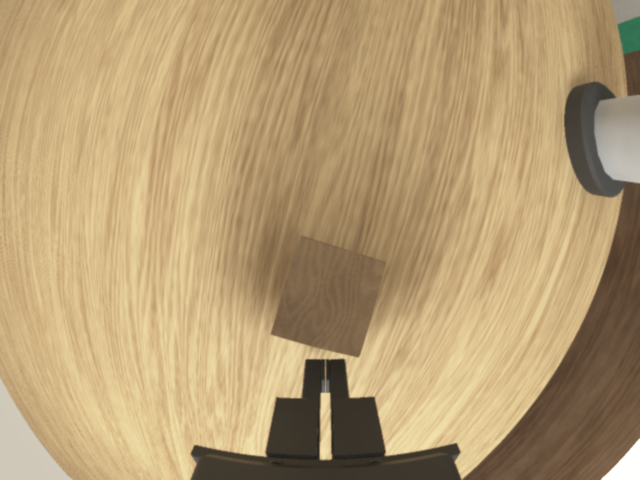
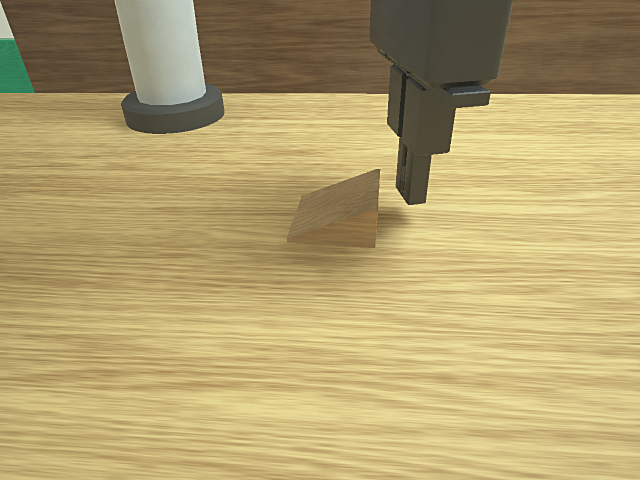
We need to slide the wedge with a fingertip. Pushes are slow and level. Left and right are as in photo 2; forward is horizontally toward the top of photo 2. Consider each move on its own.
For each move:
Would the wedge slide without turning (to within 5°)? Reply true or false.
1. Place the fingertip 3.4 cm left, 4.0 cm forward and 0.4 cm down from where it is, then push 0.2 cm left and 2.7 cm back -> true
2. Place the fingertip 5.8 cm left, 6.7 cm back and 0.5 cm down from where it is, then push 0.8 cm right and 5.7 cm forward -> false
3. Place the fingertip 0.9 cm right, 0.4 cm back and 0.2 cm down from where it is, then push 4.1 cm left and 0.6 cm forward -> false
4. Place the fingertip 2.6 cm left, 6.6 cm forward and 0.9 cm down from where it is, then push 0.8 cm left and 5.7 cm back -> true
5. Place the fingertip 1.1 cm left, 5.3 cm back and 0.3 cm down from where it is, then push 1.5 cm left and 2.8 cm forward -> true
